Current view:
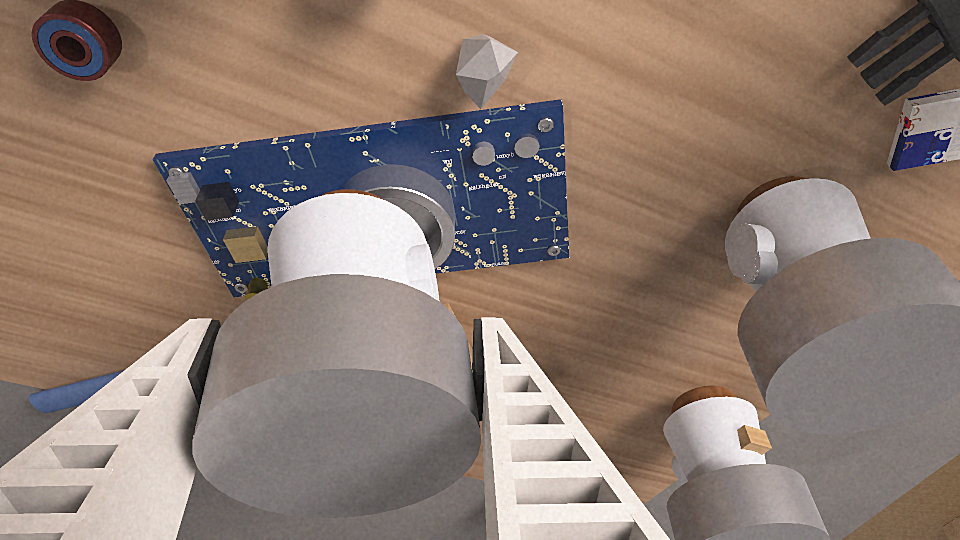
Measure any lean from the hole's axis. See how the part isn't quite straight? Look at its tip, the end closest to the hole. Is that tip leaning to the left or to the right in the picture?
Left

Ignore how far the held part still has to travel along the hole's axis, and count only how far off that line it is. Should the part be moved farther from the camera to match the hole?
Yes

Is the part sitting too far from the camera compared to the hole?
No

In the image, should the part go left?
No
